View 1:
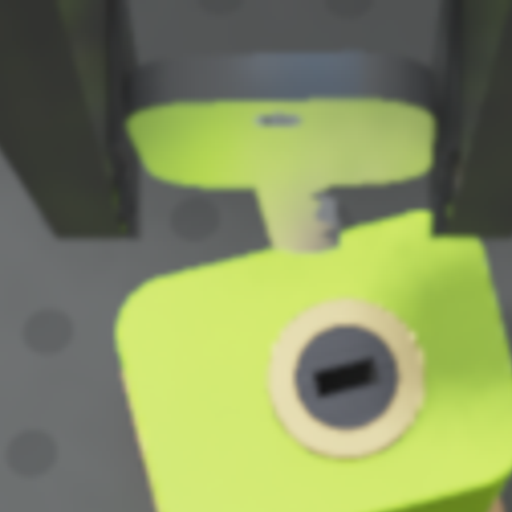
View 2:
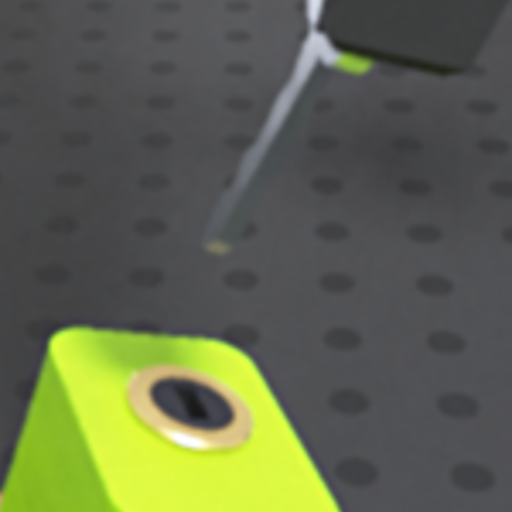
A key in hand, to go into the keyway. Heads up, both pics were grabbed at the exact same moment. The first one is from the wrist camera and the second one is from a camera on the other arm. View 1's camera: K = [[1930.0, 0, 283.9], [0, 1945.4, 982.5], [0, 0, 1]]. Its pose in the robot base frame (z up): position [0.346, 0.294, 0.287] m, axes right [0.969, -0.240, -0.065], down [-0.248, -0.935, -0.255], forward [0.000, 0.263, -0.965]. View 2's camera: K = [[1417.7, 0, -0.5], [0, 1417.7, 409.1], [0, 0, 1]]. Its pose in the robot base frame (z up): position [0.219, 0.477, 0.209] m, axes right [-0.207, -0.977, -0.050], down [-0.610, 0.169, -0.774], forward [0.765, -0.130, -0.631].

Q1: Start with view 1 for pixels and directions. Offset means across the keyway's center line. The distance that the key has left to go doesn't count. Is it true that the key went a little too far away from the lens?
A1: Yes

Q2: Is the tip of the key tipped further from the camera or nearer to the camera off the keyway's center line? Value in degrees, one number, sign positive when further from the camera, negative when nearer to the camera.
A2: +7.1

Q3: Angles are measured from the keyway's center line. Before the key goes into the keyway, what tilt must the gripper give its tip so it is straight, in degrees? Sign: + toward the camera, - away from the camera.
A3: +7.1°

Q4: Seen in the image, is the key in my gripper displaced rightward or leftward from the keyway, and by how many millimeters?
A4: Leftward, 6 mm

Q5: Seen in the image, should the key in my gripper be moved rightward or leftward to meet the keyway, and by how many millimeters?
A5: Rightward, 6 mm

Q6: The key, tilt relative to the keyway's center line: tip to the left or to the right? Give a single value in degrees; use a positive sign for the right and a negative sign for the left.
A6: +3.3

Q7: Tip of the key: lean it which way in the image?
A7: Left

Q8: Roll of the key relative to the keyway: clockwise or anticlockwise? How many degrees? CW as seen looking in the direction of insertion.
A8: Clockwise, 14.4°
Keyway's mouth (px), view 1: (346, 377)
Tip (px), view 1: (309, 241)
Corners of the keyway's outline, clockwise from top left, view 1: (311, 372), (373, 356), (380, 382), (318, 398)
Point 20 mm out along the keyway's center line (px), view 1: (353, 327)
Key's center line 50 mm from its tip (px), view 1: (279, 101)
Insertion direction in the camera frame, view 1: [-0.01, -0.03, 1.00]
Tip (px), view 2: (212, 247)
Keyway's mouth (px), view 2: (192, 403)
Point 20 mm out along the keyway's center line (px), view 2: (238, 288)
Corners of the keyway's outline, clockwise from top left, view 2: (173, 386), (193, 388), (210, 420), (190, 419)
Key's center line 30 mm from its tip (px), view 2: (324, 48)
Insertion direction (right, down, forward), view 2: [-0.24, 0.79, 0.57]
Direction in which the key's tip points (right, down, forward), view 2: [-0.35, 0.72, 0.60]
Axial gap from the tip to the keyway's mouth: 28 mm
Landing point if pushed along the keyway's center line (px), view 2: (149, 413)
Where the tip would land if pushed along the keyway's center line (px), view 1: (304, 321)
